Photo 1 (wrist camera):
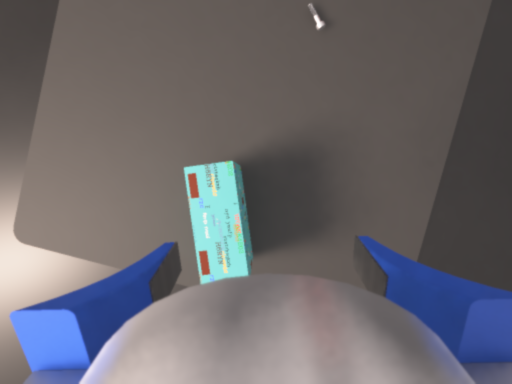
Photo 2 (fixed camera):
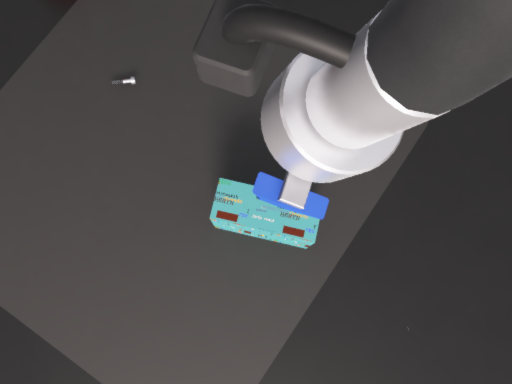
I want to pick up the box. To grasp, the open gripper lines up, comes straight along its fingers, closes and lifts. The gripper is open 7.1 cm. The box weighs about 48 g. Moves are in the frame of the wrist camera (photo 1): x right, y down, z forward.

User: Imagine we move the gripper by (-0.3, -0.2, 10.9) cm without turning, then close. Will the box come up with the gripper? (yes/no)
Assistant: no

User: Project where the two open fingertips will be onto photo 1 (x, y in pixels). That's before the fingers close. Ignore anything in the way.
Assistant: (214, 221) and (299, 218)

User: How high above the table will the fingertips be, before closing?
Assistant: 3.0 cm

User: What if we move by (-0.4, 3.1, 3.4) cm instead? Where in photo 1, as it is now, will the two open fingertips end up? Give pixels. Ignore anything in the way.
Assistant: (192, 296) and (322, 293)

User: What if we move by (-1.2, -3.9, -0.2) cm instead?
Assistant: (149, 159) and (325, 152)

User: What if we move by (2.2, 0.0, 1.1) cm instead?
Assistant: (235, 249) and (393, 245)

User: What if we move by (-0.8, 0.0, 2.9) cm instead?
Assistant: (181, 242) and (317, 237)
